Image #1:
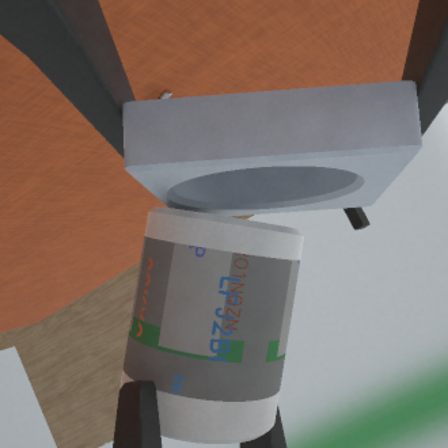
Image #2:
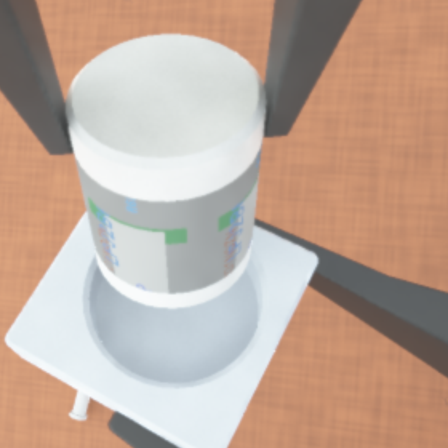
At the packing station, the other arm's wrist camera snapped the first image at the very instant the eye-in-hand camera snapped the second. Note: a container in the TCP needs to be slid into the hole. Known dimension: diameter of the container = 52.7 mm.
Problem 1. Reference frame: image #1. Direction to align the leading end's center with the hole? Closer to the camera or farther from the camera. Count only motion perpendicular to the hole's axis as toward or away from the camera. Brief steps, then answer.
Image #1: leading end at (227, 218), hole at (265, 191)
Image #2: leading end at (173, 244), hole at (174, 294)
Let g be the gap along the axis, d the offset away from image #1's camera, and s the offset to the right in image #1
s ≈ -13.1 mm
In image #1 it looks 8.1 mm out along the axis: 0.98 g + 0.21 d + 0.01 s = 8.1
In image #2 it looks 1.1 mm across the axis (right is positive): -0.8 d - 0.61 s = 1.1
Solving: g = 6.6 mm, d = 8.6 mm
=> Closer
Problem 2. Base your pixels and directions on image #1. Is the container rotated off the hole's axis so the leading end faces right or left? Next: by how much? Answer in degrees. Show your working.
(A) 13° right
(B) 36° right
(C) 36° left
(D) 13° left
Leading end at (227, 218)
50 mm back along its center line: (204, 364)
If it were straight, that would be at (236, 369)
The difference has a component of 33.1 px left
At about 3.03 px/mm, that's 33.1 / 3.03 = 10.9 mm
Its back end leans asin(10.9 / 50) = 13° that way, so its leading end points right
=> A
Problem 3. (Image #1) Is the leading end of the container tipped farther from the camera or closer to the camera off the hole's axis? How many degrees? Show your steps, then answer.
If it were straight, the container would be seen about 81° from end-on
It's seen about 89° from end-on
Its back end leans 89 - 81 = 8° farther from the camera, so its leading end points closer to the camera
=> Closer, 8°
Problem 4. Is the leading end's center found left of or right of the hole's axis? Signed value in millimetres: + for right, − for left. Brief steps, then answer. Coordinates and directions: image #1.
Leading end at (227, 218), hole at (265, 191)
Gap along the axis ≈ 6.6 mm
Pushed straight in, it lands at (226, 199)
Its miss has a component of 39.4 px left
Scale that way ≈ 3.01 px/mm
Offset = 39.4 / 3.01 = 13.1 mm
=> -13.1
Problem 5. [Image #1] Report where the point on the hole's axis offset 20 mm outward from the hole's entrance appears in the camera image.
(269, 252)
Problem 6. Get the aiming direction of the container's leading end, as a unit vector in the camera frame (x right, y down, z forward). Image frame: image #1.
[0.16, -0.99, 0.01]
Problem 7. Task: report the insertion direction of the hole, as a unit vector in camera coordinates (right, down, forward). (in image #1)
[-0.07, -0.99, 0.14]
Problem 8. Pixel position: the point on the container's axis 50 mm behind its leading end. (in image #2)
(167, 138)
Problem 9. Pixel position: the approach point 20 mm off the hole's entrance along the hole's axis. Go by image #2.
(172, 274)
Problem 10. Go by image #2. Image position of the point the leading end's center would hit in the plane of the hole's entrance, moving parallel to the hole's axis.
(173, 251)
